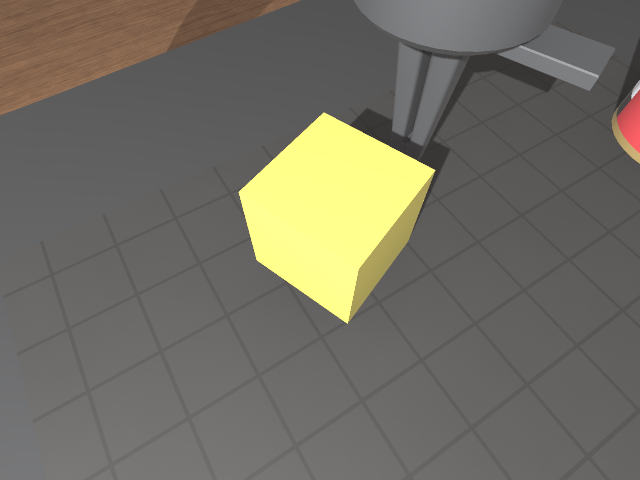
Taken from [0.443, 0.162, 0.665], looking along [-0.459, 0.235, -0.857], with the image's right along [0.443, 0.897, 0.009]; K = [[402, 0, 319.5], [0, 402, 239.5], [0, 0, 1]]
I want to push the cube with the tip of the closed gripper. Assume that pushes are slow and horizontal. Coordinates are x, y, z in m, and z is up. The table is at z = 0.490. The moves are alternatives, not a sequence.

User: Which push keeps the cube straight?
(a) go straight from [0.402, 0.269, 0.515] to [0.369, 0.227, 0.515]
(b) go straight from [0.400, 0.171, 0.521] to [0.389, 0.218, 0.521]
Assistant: (a)

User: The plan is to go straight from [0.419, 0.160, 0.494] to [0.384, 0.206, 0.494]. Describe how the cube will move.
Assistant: It slides, and turns counterclockwise by about 10° (seen from above).

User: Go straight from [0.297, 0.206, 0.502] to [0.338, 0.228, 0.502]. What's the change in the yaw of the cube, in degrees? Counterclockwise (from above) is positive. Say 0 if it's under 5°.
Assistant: -25

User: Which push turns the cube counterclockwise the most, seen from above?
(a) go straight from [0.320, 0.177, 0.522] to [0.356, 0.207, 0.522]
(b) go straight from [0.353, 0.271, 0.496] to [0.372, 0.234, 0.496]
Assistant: (a)

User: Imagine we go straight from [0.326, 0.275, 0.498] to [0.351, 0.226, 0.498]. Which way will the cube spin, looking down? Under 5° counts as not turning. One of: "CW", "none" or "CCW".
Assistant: none

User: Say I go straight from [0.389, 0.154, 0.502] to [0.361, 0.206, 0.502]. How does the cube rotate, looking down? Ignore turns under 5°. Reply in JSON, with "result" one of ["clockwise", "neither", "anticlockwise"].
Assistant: {"result": "neither"}

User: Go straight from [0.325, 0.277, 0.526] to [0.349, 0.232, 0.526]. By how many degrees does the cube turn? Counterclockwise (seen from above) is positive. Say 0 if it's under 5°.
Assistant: 0

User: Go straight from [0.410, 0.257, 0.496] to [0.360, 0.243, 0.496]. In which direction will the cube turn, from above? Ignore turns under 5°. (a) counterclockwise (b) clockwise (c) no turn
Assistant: a

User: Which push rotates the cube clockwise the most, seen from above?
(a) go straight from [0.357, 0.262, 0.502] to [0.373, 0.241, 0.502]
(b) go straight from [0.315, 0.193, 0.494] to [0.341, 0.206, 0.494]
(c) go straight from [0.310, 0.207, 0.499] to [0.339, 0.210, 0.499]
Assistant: (a)
